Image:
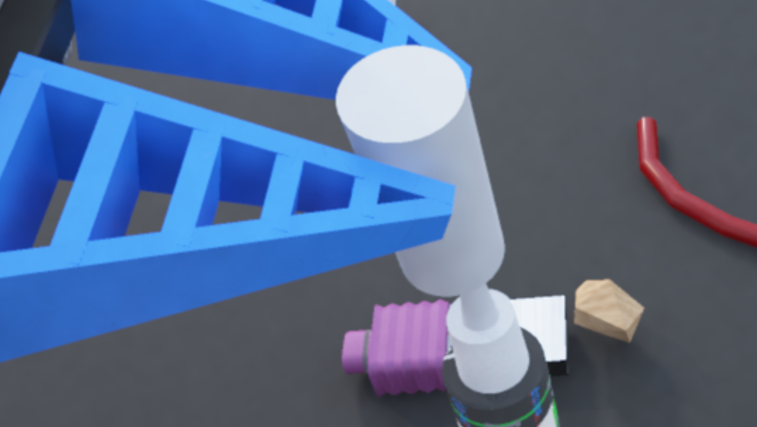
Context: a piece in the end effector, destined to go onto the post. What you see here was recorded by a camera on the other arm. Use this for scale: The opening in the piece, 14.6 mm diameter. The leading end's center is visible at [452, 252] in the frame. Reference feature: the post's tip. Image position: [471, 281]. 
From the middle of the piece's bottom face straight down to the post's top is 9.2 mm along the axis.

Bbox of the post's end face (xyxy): [459, 272, 482, 290]
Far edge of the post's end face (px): [468, 272]

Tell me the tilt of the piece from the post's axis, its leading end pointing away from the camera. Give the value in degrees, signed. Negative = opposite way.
6

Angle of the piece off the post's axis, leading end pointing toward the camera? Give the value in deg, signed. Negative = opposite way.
-6
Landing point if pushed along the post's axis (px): [462, 286]
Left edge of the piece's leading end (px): [401, 267]
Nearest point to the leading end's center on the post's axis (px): [461, 247]
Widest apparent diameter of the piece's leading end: 105 px
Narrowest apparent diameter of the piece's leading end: 85 px

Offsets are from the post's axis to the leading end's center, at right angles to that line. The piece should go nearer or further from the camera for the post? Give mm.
Further, 0.7 mm.
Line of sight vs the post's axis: 40 degrees
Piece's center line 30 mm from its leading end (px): [415, 137]
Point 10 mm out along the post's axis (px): [460, 244]
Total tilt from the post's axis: 6 degrees
